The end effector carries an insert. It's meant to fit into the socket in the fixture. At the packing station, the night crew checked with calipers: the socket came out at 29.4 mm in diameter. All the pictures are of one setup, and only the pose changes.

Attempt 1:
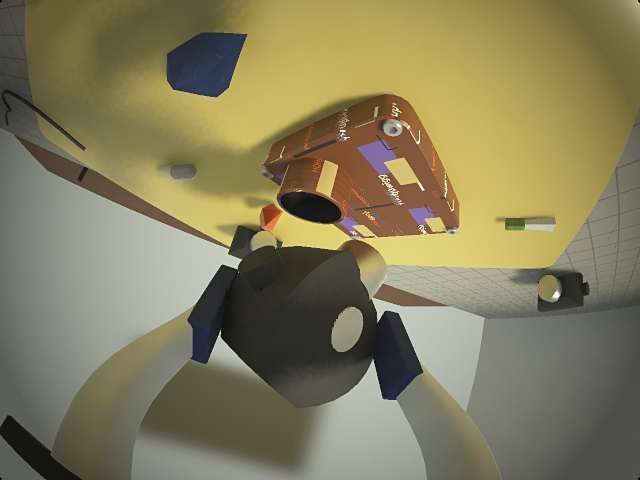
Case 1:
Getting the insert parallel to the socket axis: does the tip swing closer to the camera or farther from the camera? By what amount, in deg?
19.4° closer

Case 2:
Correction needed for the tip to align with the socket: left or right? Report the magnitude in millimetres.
29.8 mm left

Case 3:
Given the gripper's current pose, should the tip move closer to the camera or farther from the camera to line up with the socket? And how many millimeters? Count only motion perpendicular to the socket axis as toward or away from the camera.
5.6 mm closer

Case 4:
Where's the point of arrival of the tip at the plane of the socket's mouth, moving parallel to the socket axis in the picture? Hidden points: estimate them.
x=370, y=227

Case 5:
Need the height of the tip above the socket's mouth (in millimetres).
17.3

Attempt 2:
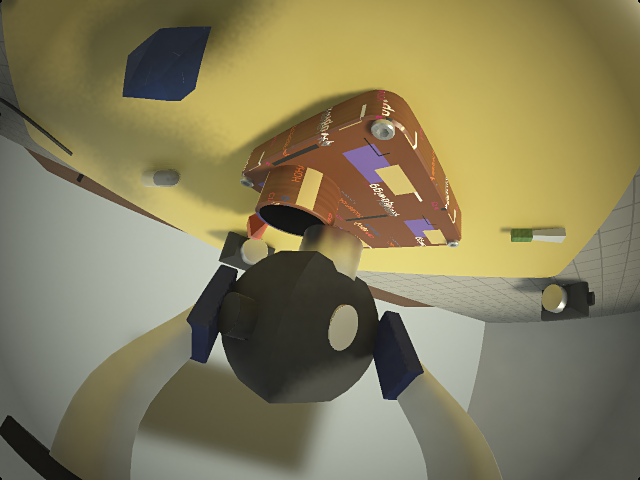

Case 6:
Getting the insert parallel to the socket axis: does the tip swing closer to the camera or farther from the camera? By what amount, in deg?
0.5° closer

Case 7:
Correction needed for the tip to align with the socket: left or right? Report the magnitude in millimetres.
18.7 mm left

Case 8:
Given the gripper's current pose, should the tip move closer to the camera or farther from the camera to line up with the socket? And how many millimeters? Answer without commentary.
3.3 mm closer

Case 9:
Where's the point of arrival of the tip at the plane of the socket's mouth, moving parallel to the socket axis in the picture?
x=334, y=236

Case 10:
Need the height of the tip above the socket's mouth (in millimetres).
0.8

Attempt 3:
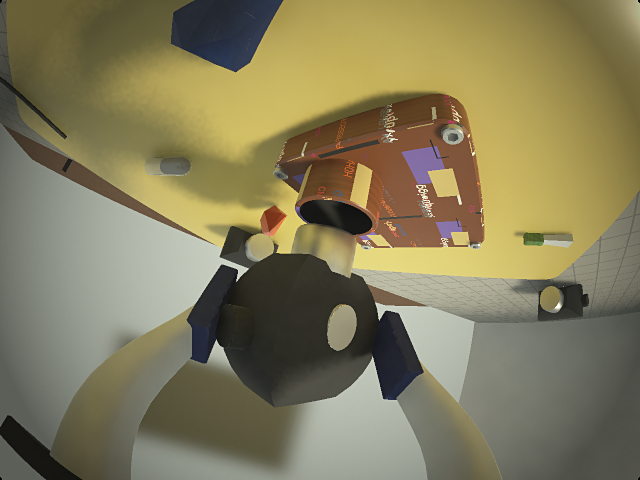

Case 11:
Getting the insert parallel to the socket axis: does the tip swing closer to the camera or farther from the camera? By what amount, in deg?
3.9° farther

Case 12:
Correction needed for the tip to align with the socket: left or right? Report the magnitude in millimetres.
1.8 mm right

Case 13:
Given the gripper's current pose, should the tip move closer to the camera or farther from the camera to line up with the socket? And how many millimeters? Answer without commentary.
8.0 mm closer

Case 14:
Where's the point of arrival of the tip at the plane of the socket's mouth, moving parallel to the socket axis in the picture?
x=329, y=225

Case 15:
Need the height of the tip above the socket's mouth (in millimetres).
4.3

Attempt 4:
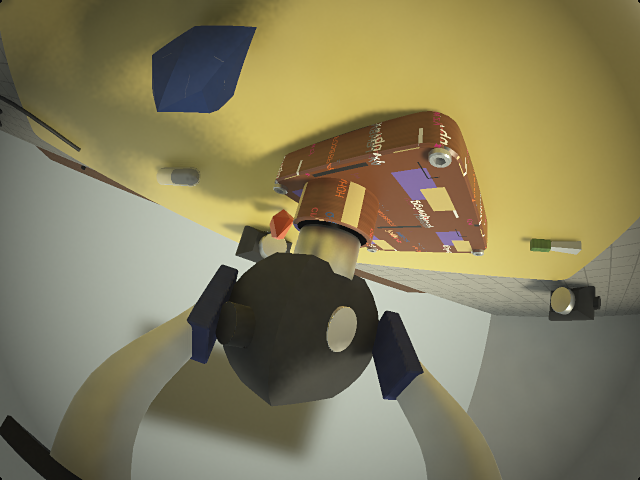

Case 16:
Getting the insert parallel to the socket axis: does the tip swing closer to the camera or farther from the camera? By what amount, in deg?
0.0°

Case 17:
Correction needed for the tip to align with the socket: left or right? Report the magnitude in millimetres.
0.2 mm right

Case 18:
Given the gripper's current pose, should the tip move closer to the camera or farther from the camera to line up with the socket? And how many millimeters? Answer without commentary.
1.5 mm closer

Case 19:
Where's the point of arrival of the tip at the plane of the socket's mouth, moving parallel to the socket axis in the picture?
x=330, y=235

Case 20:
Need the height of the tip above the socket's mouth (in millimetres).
0.2

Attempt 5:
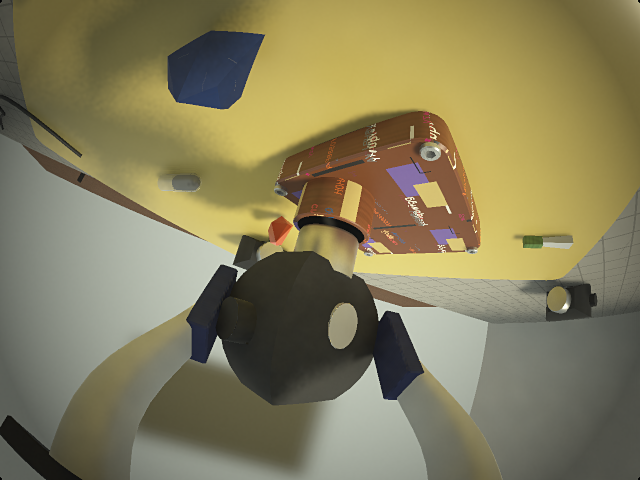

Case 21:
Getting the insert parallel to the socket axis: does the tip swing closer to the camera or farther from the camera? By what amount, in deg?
0.0°

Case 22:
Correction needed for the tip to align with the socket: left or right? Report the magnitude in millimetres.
0.0 mm

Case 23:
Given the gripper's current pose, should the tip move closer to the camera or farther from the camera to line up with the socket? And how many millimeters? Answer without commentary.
0.0 mm

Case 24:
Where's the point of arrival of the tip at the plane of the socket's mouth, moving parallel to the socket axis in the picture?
x=330, y=232

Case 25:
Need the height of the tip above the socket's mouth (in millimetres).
2.1

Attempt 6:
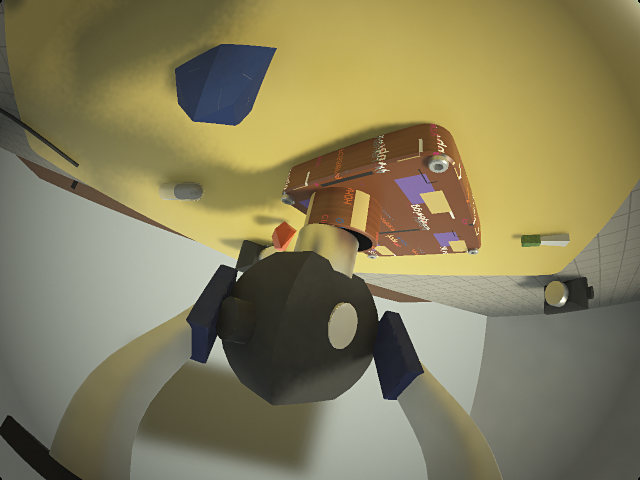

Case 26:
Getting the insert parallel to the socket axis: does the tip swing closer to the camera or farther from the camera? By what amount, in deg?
0.3° closer

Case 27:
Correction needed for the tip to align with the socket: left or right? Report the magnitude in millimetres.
4.6 mm right

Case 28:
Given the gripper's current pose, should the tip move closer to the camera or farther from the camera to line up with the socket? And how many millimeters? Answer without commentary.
3.7 mm farther

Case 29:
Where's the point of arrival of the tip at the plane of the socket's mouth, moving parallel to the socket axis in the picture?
x=329, y=235

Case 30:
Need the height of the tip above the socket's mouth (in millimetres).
0.6

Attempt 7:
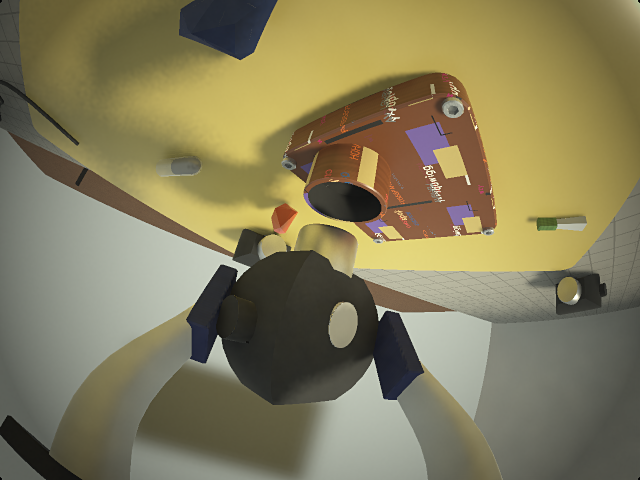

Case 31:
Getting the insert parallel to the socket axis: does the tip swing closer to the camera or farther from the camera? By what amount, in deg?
0.4° farther

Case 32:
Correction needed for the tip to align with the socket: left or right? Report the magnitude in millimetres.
3.1 mm right

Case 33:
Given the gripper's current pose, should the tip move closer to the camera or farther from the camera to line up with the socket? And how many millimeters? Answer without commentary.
13.8 mm closer

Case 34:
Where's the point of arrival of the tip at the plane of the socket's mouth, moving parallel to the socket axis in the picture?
x=333, y=217

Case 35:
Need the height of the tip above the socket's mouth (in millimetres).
9.4

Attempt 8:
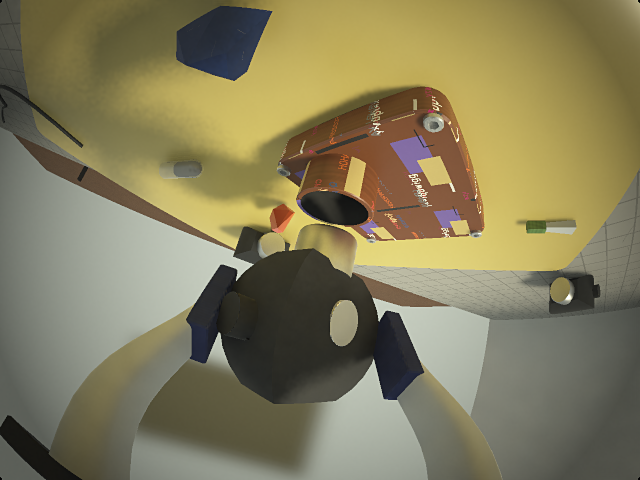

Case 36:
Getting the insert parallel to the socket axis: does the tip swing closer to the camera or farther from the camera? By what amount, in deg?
3.7° closer

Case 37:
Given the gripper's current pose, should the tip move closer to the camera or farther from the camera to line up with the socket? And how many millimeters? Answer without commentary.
7.0 mm closer

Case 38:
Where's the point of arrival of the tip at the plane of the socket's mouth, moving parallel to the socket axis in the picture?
x=333, y=217

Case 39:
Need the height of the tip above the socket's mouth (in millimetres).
10.1
